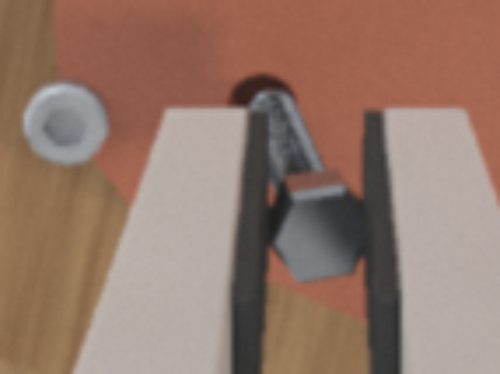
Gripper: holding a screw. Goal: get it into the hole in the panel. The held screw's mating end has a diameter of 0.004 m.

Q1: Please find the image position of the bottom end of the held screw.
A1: (272, 114)
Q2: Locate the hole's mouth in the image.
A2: (262, 107)
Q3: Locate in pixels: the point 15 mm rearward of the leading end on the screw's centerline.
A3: (304, 192)
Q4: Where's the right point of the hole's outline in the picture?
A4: (297, 110)
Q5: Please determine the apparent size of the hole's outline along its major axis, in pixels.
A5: 71
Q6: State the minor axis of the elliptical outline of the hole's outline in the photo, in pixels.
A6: 67
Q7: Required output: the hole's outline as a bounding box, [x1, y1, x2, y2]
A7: [226, 73, 297, 141]
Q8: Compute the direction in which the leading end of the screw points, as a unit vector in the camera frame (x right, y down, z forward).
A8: [-0.15, -0.13, 0.98]
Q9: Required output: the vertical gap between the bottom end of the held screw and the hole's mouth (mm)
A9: 1.5
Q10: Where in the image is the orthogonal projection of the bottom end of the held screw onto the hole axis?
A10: (261, 114)
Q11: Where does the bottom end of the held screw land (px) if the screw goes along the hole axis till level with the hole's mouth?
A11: (273, 107)
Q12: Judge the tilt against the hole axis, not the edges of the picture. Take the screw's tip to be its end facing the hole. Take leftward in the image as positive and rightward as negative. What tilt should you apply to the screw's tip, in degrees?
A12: -10°
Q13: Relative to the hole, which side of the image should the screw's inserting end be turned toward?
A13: Right
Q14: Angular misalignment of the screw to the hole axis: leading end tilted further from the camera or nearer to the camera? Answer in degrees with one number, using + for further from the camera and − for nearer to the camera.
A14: 1
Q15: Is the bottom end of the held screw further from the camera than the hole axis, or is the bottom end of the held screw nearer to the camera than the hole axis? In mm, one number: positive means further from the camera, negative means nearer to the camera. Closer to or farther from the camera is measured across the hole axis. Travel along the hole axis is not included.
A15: -0.1
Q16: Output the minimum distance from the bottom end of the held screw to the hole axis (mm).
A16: 0.8
